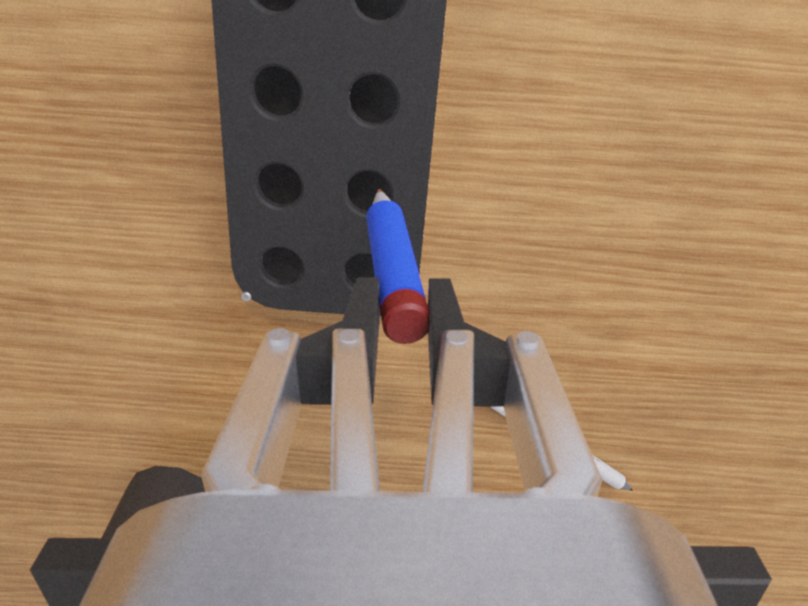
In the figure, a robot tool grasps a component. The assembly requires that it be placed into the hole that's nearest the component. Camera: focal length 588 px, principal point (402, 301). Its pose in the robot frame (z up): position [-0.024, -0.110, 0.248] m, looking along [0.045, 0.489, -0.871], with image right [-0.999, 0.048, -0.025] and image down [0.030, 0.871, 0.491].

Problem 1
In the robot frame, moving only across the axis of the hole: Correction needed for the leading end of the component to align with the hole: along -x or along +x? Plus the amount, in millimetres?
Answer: +x, 5 mm
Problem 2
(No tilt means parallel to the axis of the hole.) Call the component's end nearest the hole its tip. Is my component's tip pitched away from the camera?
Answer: No.
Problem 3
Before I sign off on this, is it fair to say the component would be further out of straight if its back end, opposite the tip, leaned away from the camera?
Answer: Yes
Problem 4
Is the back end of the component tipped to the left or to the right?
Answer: right
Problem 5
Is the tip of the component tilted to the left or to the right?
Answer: The tip is tilted to the left.
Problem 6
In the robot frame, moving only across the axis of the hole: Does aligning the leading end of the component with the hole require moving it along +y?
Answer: yes
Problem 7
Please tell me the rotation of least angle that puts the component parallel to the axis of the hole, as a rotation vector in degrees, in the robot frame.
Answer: [4, 8, 0]
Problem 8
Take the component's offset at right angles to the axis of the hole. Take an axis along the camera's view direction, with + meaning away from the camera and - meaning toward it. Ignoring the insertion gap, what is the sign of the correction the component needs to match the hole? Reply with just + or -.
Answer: +
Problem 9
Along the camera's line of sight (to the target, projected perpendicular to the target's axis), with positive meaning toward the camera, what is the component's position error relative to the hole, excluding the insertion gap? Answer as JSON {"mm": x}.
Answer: {"mm": 6}
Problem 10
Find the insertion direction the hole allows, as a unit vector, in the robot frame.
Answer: [0.00, 0.00, -1.00]
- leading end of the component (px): (379, 190)
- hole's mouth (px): (368, 193)
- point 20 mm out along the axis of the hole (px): (364, 212)
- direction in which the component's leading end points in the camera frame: [-0.11, -0.54, 0.84]
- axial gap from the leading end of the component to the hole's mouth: 11 mm
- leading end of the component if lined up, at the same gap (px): (366, 203)
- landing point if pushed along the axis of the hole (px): (380, 181)
